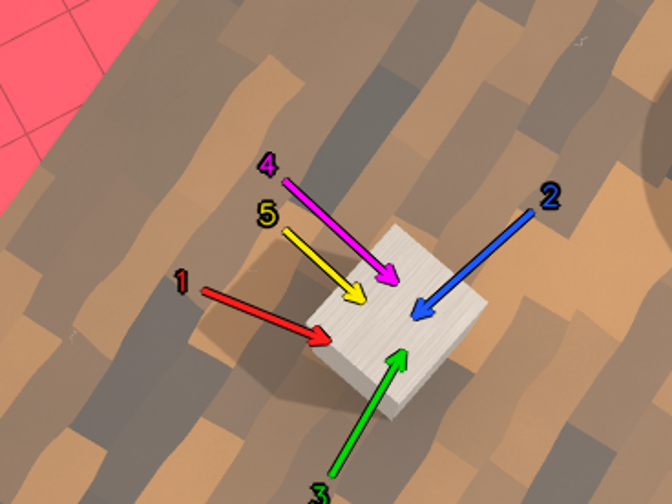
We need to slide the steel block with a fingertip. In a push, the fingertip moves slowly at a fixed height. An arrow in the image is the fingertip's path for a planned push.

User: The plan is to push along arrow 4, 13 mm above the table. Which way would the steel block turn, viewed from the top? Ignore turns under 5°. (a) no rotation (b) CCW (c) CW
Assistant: c
